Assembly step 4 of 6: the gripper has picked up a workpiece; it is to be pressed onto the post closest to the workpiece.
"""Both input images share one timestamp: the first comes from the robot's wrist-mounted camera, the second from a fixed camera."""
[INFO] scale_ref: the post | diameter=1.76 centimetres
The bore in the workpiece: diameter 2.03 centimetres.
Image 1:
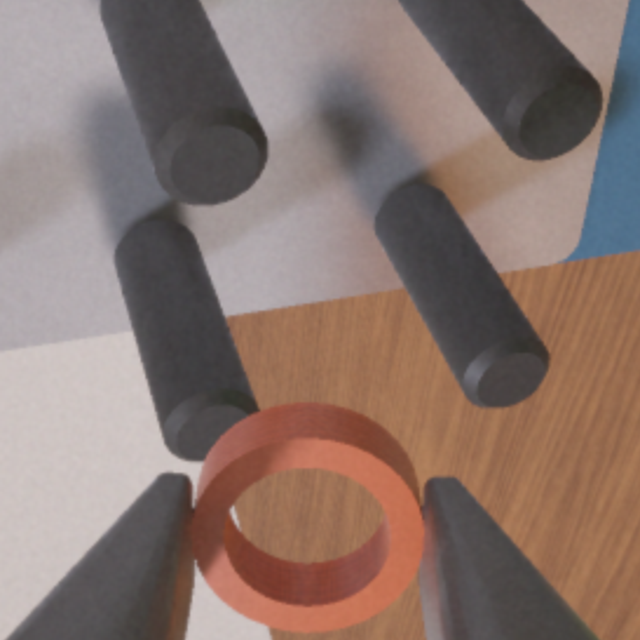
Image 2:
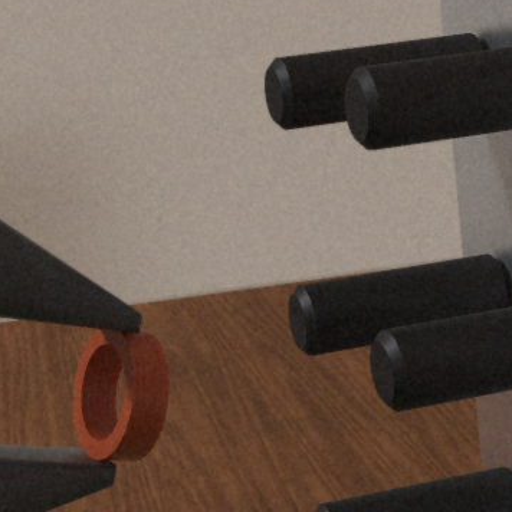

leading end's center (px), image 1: (308, 497)
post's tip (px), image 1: (215, 164)
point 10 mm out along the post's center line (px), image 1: (231, 203)
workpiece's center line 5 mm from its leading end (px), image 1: (307, 521)
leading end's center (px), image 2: (137, 394)
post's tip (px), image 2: (381, 372)
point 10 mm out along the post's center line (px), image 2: (337, 380)
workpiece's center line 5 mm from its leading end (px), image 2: (116, 393)
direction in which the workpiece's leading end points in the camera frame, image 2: [0.86, 0.14, 0.49]
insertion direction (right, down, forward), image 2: [0.96, -0.14, 0.25]
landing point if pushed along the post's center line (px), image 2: (350, 356)
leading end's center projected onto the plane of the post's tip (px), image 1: (219, 265)
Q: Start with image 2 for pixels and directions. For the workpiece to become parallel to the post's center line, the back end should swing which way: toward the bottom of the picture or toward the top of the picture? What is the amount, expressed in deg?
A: down, 12.8 deg
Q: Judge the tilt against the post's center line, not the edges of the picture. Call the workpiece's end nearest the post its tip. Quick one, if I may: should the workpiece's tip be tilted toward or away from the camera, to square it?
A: Toward
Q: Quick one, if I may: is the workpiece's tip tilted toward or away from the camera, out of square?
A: Away
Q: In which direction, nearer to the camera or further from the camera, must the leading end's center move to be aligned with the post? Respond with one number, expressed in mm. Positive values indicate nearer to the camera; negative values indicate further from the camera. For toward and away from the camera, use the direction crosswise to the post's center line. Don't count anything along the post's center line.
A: 18.5
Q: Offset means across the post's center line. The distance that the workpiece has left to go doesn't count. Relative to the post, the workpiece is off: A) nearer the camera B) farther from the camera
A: B
